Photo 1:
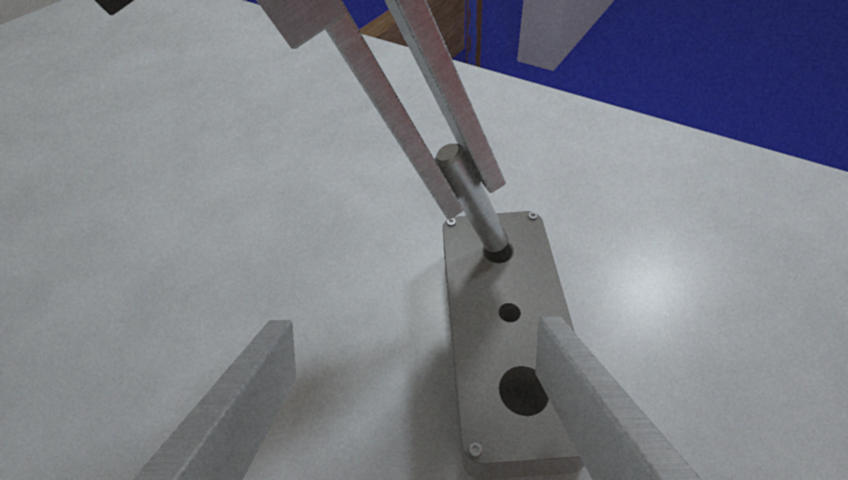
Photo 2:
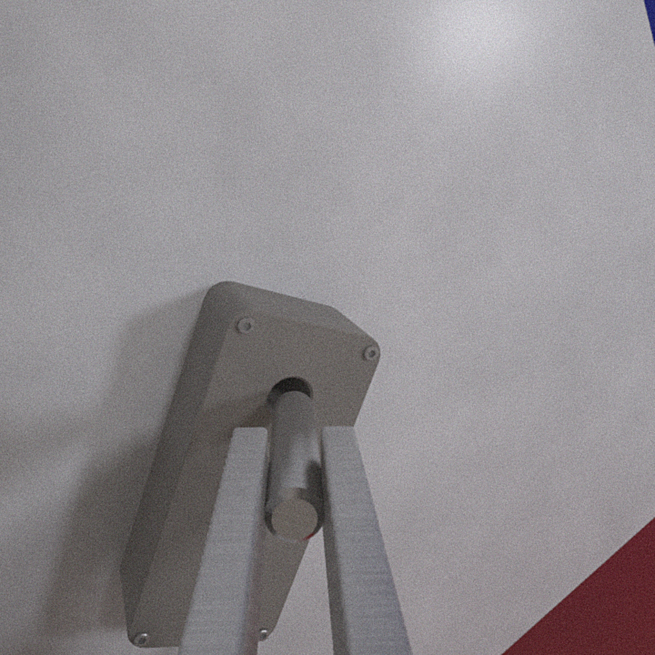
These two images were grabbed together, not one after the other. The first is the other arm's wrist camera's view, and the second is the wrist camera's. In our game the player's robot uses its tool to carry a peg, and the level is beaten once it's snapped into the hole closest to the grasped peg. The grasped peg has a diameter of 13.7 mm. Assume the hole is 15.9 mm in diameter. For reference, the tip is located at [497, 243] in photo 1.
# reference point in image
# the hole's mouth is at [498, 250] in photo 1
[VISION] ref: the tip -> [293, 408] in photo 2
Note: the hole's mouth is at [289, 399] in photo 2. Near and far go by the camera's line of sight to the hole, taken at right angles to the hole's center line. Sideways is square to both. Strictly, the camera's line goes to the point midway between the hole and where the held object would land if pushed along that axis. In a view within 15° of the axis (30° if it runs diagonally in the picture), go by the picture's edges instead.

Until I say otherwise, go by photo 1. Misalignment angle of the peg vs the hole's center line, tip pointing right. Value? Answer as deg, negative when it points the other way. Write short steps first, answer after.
Tip at [497, 243]
50 mm back along its center line: [463, 181]
If it were straight, that would be at [503, 174]
The difference has a component of 39.8 px left
At about 2.21 px/mm, that's 39.8 / 2.21 = 18.0 mm
Its back end leans asin(18.0 / 50) = 21° that way, so its tip points right
Answer: 21
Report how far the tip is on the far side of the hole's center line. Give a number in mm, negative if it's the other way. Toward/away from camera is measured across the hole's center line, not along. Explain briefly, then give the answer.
Photo 1: tip at [497, 243], hole at [498, 250]
Photo 2: tip at [293, 408], hole at [289, 399]
Let g be the gap along the axis, d the offset away from photo 1's camera, and s the offset to the right in photo 1
s ≈ -0.9 mm
In photo 1 it looks 4.0 mm out along the axis: 0.61 g + 0.79 d = 4.0
In photo 2 it looks 3.3 mm out along the axis: 0.56 g - 0.36 d + 0.75 s = 3.3
Solving: g = 6.9 mm, d = -0.3 mm
Answer: -0.3
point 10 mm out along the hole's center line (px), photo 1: [499, 239]
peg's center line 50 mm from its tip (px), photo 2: [294, 479]
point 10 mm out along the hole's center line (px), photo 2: [299, 413]
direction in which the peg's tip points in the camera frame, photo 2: [-0.04, -0.21, 0.98]
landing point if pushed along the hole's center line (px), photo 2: [287, 399]
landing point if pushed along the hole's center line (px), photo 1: [496, 251]
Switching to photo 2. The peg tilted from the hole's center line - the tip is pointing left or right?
right
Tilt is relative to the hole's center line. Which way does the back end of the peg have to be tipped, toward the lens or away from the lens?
Away from the lens
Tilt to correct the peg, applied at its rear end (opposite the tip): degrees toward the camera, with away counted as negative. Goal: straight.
-18°
